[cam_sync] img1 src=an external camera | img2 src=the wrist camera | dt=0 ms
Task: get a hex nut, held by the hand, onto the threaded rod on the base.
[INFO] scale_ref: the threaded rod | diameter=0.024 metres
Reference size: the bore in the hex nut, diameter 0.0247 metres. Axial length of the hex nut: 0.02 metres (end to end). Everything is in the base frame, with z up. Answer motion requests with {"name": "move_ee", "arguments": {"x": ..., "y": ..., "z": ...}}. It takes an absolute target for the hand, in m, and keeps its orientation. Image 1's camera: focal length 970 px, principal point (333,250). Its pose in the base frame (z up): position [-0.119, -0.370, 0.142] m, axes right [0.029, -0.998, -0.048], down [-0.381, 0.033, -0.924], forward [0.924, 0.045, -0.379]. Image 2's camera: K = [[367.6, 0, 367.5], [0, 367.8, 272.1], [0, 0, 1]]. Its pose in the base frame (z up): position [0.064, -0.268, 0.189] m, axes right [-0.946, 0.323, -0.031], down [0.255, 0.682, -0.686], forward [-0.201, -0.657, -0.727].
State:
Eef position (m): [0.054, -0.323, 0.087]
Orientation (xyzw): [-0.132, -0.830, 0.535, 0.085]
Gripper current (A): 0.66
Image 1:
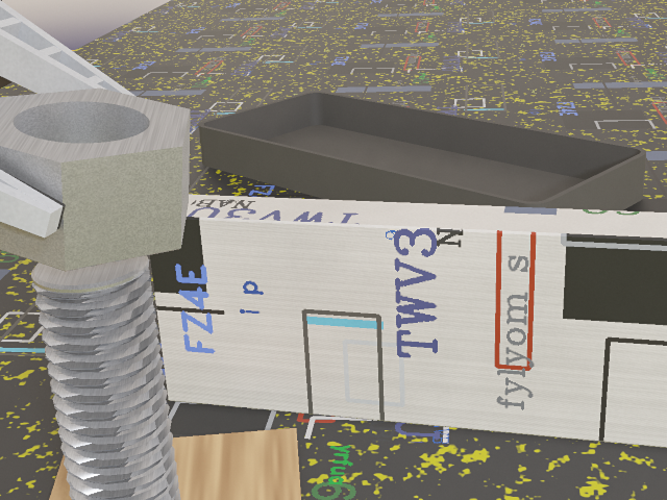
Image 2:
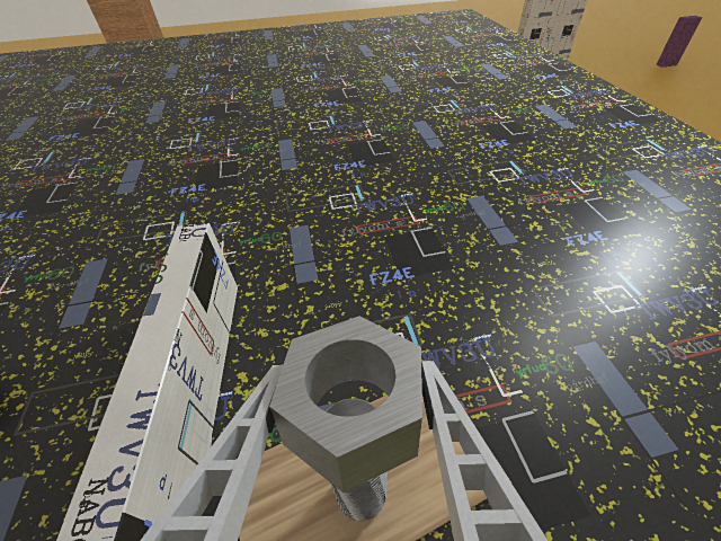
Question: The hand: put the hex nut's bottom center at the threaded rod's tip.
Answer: {"name": "move_ee", "arguments": {"x": 0.056, "y": -0.322, "z": 0.077}}
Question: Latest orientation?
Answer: [-0.132, -0.830, 0.535, 0.085]
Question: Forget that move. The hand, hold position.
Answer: {"name": "move_ee", "arguments": {"x": 0.054, "y": -0.323, "z": 0.087}}
